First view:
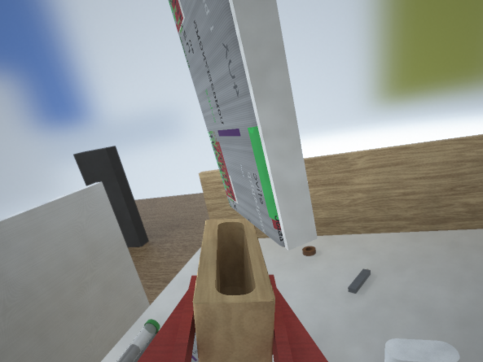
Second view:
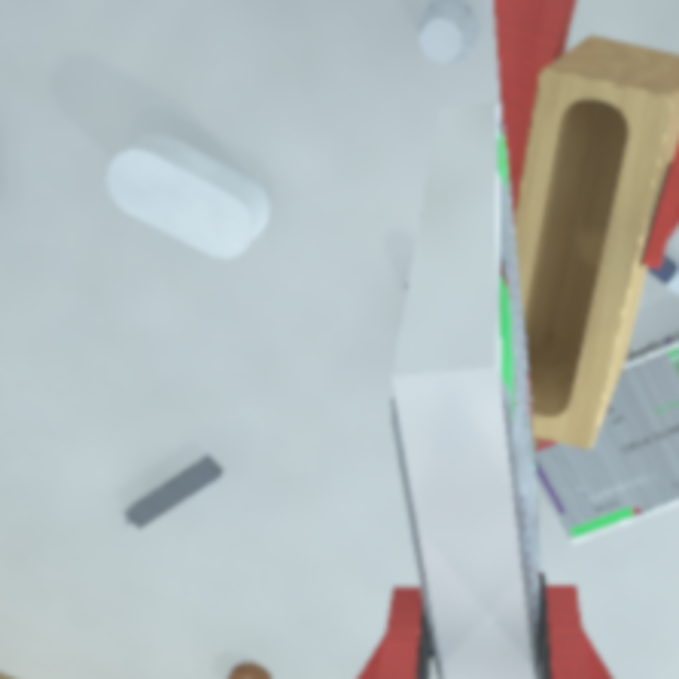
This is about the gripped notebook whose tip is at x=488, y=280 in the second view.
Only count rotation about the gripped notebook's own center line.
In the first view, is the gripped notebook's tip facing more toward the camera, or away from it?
Away
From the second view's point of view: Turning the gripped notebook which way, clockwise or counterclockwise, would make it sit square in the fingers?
Clockwise
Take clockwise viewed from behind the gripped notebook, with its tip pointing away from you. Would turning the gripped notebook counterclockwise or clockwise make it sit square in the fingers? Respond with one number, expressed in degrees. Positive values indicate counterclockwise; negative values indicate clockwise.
-5
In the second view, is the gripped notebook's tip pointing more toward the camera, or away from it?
Away
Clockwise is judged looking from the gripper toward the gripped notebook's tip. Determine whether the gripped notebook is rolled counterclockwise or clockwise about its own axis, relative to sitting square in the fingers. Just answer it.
Counterclockwise
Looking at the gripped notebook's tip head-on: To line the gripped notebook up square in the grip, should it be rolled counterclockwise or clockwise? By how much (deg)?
5 degrees counterclockwise
